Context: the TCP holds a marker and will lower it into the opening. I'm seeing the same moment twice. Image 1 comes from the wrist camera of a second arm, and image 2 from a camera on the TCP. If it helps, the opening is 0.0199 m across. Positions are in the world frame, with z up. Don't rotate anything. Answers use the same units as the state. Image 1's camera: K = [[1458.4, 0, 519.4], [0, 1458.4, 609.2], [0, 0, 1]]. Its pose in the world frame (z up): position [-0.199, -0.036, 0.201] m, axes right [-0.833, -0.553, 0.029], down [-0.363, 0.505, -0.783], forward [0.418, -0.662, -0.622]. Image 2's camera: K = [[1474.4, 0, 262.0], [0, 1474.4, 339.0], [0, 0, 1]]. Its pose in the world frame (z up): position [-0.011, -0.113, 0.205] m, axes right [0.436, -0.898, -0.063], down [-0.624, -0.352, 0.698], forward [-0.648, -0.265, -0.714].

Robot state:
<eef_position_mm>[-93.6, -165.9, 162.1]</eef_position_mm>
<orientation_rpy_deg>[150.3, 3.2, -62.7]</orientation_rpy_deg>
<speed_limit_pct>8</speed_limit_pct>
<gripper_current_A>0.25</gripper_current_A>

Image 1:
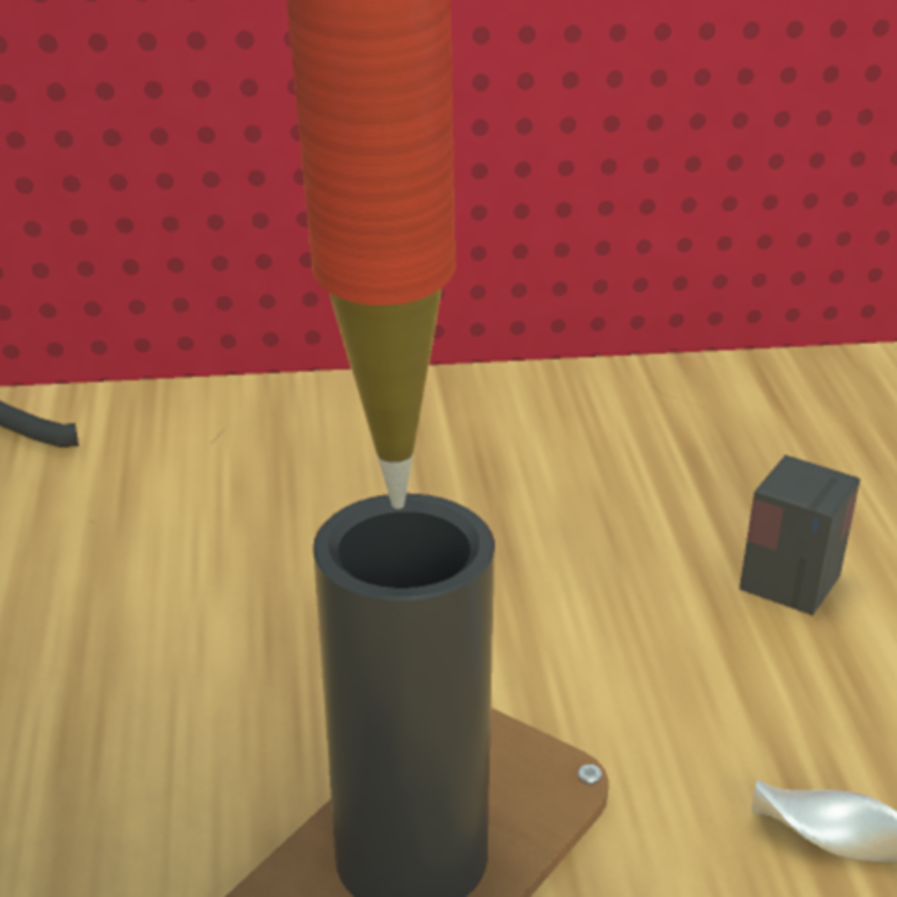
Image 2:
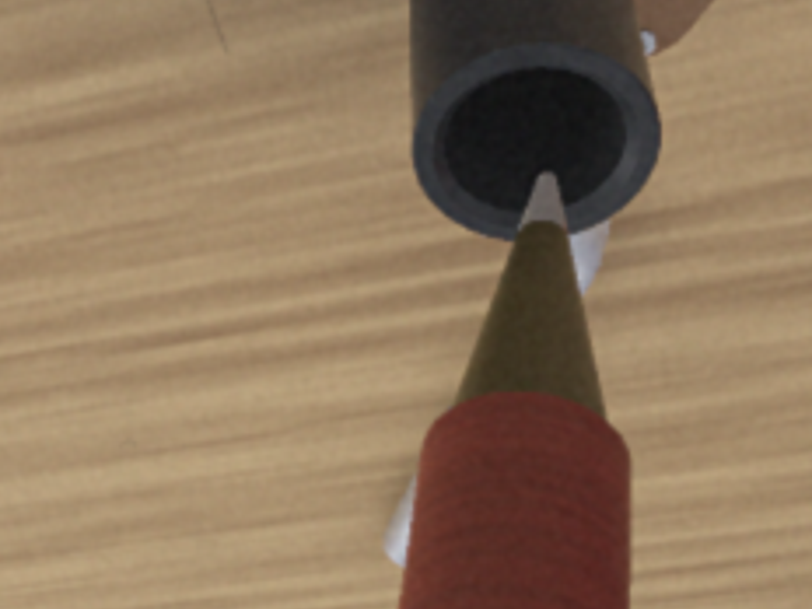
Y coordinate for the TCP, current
-165.9
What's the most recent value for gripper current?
0.25 A
